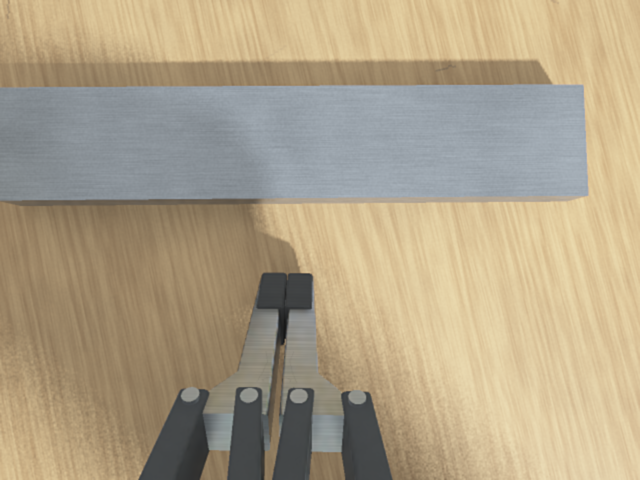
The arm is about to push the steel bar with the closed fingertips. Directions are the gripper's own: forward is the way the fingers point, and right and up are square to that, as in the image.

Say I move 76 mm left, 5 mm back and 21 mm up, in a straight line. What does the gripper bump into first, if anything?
Nothing

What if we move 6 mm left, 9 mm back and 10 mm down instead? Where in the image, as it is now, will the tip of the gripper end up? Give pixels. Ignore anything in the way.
(271, 328)
